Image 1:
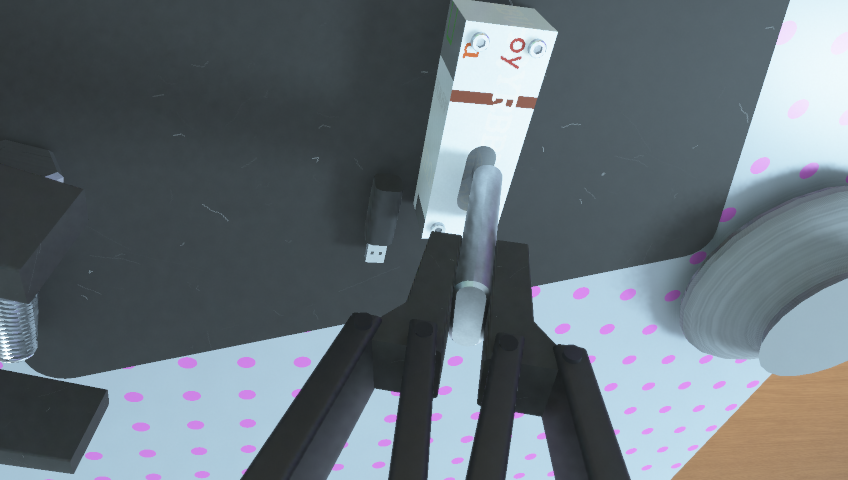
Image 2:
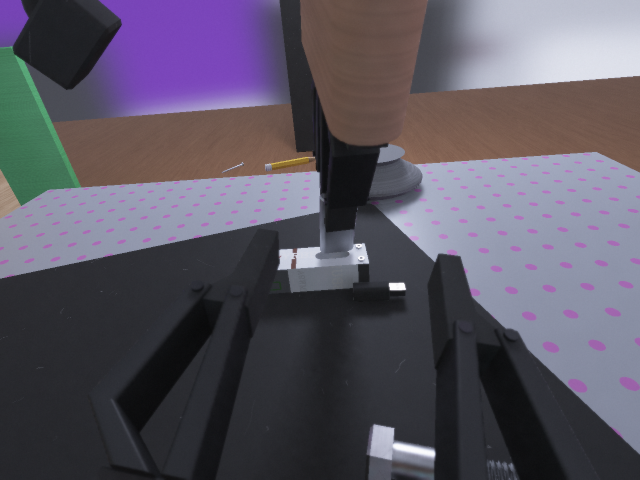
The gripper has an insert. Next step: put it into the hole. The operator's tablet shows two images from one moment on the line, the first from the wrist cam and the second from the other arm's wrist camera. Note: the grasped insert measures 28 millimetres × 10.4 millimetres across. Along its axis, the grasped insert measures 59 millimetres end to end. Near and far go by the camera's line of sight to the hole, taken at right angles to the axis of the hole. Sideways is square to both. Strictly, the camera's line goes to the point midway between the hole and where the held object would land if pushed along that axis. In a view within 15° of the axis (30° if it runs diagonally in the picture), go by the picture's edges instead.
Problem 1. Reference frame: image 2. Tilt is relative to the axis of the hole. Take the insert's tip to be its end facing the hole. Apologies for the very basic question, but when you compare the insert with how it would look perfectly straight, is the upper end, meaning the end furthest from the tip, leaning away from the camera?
No
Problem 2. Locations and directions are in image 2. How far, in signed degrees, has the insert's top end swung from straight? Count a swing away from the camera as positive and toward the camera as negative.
-18.0°
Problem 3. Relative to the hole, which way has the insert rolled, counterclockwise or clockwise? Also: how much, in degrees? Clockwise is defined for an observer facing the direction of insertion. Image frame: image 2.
7.3° counterclockwise
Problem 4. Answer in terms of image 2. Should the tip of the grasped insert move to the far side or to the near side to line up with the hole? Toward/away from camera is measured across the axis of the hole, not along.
Near side
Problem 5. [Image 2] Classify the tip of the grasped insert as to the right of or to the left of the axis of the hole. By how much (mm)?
3.8 mm right
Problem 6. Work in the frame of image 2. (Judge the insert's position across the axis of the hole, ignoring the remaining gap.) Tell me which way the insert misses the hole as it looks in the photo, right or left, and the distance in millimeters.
Right, 3.8 millimeters
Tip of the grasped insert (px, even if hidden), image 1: (485, 195)
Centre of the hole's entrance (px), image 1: (475, 180)
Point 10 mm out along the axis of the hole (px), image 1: (482, 195)
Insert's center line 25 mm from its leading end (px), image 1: (479, 239)
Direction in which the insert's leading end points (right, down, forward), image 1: [0.17, -0.64, 0.75]
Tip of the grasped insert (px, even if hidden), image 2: (336, 248)
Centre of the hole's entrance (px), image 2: (332, 254)
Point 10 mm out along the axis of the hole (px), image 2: (331, 244)
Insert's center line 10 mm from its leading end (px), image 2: (336, 240)
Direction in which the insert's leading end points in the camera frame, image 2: [0.00, 0.65, 0.76]
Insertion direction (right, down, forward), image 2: [0.08, 0.85, 0.52]
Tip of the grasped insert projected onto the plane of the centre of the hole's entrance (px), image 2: (336, 252)
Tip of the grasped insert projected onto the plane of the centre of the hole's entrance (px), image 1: (482, 189)
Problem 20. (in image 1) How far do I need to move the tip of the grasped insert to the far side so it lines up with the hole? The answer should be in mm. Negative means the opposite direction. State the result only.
-5.2
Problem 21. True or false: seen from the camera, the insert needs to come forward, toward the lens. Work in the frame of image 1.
True
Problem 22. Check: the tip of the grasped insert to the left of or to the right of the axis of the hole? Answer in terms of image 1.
Right
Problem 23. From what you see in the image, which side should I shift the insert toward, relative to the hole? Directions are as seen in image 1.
The left
